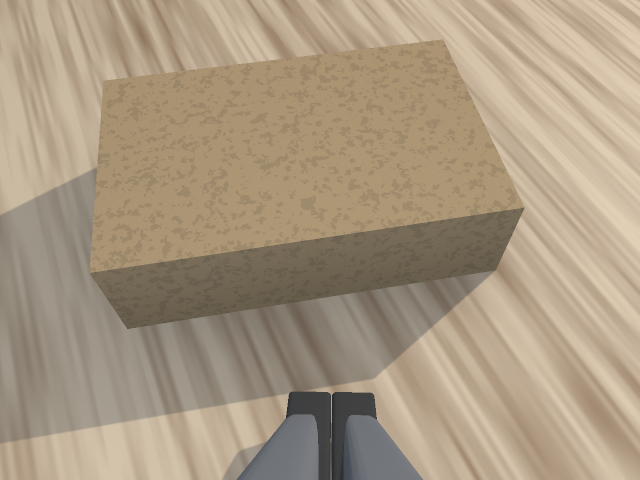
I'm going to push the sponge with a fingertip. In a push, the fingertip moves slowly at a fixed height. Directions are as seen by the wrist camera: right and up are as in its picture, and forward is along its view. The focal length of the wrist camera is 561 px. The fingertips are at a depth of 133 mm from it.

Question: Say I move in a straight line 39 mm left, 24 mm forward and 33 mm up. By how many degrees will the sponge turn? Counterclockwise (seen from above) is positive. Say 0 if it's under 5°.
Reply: -16

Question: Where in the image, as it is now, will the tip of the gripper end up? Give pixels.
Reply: (189, 260)
